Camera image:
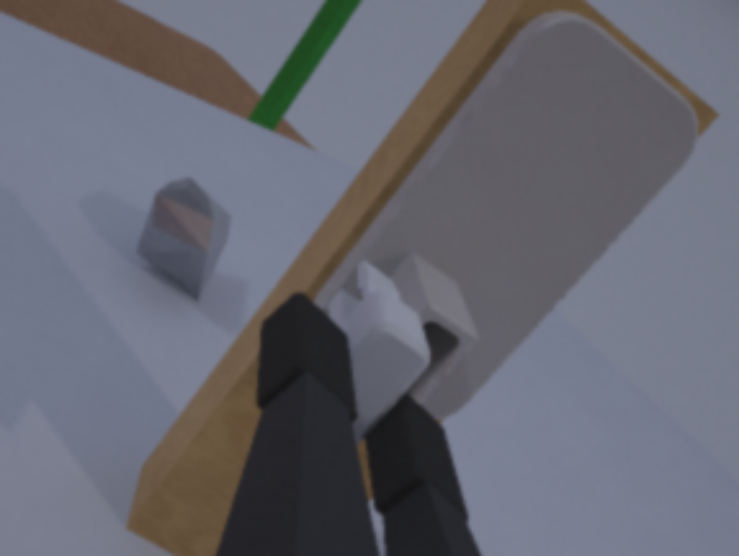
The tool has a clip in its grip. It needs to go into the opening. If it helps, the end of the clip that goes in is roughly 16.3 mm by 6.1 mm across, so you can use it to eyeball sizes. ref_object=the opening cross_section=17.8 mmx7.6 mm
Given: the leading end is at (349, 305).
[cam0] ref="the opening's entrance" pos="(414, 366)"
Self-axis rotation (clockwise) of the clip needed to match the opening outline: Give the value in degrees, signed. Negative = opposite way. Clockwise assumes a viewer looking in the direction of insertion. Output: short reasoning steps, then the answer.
Across its leading end, its midline runs from (334, 295) to (364, 316)
Matched to the opening, that would run from (334, 295) to (365, 316)
So it's rolled about 1° clockwise
Answer: -1

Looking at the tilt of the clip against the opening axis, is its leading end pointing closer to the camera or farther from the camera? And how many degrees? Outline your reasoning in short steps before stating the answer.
Leading end at (349, 305)
30 mm back along its center line: (359, 385)
If it were straight, that would be at (361, 390)
The difference has a component of 5.1 px closer to the camera
At about 6.66 px/mm, that's 5.1 / 6.66 = 0.8 mm
Its rear end leans asin(0.8 / 30) = 2° that way, so its leading end points farther from the camera
Answer: farther, 2°

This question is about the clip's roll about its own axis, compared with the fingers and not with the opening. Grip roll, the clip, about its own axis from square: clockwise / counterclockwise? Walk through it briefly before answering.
Across its leading end, its midline runs from (334, 295) to (364, 316)
Square in the fingers, that would run from (336, 292) to (362, 318)
So it's rolled about 9° counterclockwise
Answer: counterclockwise

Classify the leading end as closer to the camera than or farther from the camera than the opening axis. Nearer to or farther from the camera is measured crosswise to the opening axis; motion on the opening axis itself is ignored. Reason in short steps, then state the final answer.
Leading end at (349, 305), opening at (414, 366)
Gap along the axis ≈ 10.1 mm
Pushed straight in, it lands at (346, 283)
Its miss has a component of 95.5 px closer to the camera
Scale that way ≈ 5.26 px/mm
Offset = 95.5 / 5.26 = 18.2 mm
Answer: closer

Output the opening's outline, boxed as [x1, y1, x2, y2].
[367, 317, 463, 413]

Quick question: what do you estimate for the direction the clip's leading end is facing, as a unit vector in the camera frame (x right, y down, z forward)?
[0.03, -0.47, 0.88]
